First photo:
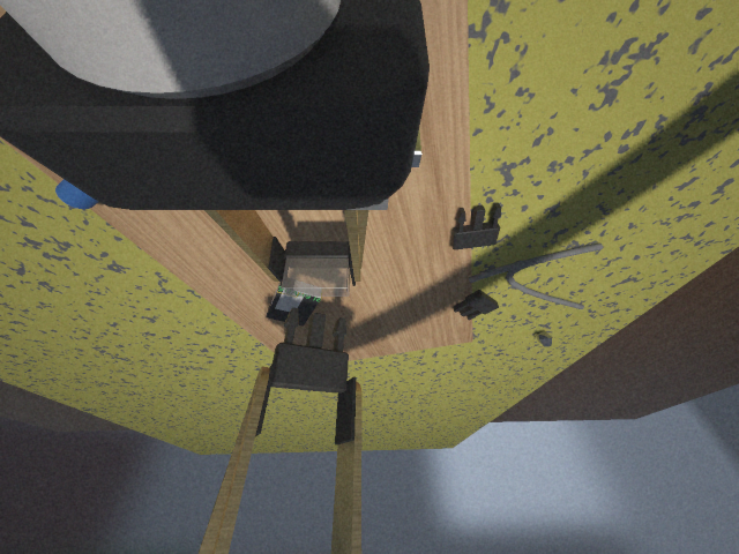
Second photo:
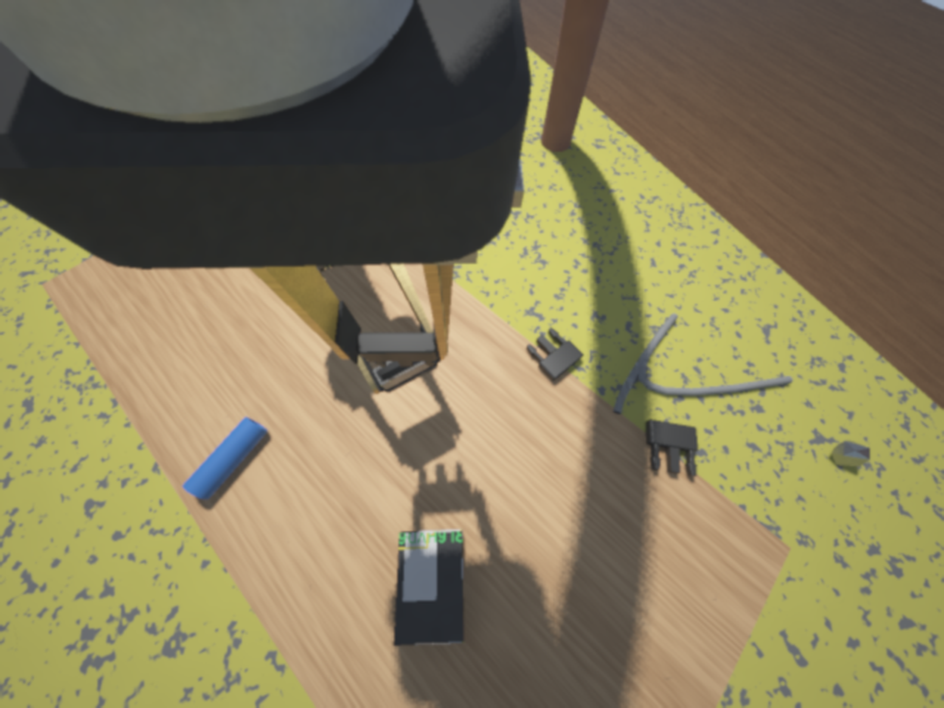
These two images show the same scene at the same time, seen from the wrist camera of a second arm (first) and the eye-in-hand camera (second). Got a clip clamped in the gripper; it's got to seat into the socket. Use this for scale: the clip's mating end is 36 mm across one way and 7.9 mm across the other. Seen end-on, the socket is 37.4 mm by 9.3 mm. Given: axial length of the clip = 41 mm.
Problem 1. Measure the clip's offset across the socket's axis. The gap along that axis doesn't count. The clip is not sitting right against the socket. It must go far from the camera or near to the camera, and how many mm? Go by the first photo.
Near to the camera, by 1.7 mm.
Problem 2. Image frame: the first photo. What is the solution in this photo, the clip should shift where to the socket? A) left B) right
A
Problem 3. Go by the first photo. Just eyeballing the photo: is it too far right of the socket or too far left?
It's too far right.
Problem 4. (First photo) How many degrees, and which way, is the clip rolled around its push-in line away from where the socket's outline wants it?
28° clockwise.
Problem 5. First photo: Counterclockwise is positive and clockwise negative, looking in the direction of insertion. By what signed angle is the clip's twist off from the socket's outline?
-28°
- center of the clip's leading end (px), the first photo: [318, 315]
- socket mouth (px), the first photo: [316, 292]
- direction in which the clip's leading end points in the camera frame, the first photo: [0.02, -0.86, 0.51]
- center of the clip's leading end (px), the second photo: [407, 360]
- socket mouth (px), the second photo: [404, 363]
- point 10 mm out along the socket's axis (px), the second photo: [403, 360]
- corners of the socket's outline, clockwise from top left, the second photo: [375, 370], [426, 344], [433, 356], [381, 383]
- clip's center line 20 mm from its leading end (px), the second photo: [402, 352]
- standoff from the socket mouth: 14.0 mm
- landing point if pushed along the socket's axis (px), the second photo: [408, 364]
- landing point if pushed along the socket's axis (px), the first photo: [320, 294]
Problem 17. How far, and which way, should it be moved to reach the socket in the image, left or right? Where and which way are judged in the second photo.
2.9 mm left
